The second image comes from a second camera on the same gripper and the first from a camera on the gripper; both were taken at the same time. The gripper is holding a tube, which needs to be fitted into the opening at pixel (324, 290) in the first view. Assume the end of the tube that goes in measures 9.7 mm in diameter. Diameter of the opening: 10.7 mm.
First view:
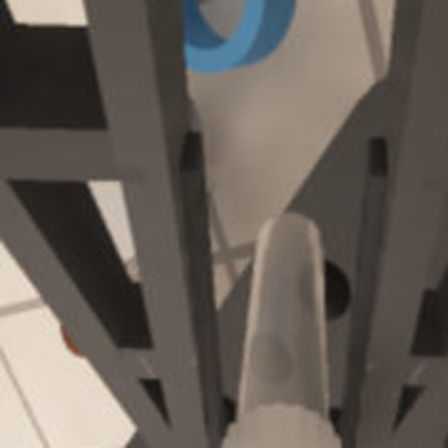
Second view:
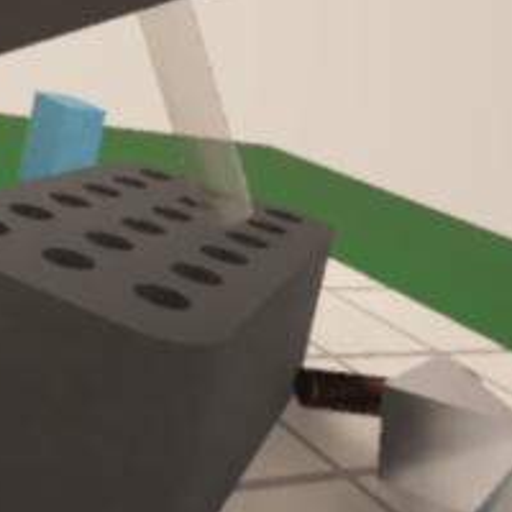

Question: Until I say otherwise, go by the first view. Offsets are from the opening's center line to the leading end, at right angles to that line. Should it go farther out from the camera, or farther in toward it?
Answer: Farther out from the camera, 8.6 mm.
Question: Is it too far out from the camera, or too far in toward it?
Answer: Too far in toward the camera, 8.6 mm.
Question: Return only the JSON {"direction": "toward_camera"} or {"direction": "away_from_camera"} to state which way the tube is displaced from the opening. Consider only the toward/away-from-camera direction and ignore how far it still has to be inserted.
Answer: {"direction": "toward_camera"}
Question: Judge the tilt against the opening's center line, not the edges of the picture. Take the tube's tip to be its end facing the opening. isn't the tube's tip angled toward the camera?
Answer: no
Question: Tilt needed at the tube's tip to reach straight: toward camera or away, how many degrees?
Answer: Toward, 22.1°
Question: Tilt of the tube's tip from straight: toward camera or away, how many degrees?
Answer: Away, 22.1°
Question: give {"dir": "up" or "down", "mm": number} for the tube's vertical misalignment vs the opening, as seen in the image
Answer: {"dir": "up", "mm": 9.1}
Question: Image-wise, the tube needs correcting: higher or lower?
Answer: Lower
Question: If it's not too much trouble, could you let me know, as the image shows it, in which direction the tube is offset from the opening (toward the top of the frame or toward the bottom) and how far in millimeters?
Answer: Toward the top of the frame, 9.1 mm
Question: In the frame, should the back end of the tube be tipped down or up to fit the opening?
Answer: up
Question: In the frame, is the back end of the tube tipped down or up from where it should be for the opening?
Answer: down
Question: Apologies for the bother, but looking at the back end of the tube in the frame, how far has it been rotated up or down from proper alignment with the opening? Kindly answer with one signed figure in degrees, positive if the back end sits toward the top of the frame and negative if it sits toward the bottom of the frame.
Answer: -18.8°
